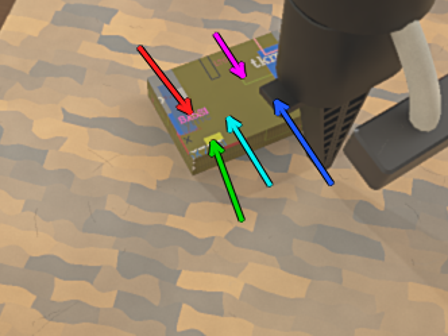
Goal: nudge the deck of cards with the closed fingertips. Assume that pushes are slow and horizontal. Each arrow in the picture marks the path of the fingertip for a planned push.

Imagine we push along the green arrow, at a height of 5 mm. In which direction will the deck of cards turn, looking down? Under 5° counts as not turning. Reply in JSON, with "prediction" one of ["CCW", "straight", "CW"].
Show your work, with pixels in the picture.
The push goes from [241, 219] to [213, 142].
In the picture, it goes mostly up.
The center of mass is at [236, 99].
The push's line passes left of the center of mass.
Pushing up, left of the center of mass, turns it clockwise.
Answer: {"prediction": "CW"}
